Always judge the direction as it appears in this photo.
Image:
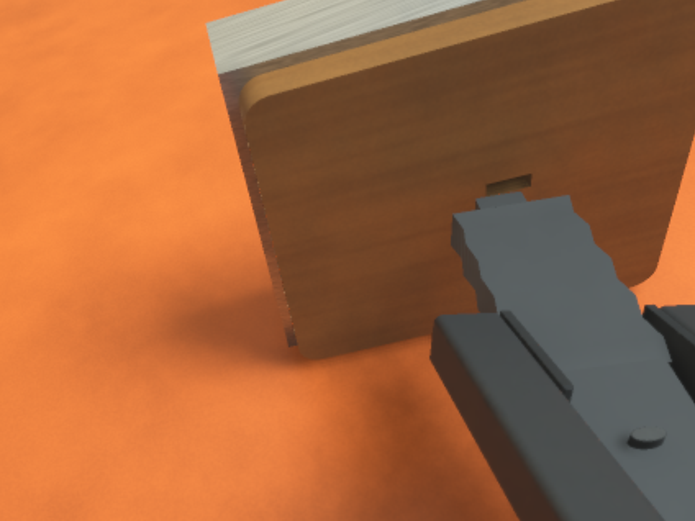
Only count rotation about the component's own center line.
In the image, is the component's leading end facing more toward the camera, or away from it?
Away
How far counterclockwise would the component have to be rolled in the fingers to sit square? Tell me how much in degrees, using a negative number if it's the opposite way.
-9.3
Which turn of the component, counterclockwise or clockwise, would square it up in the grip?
Clockwise
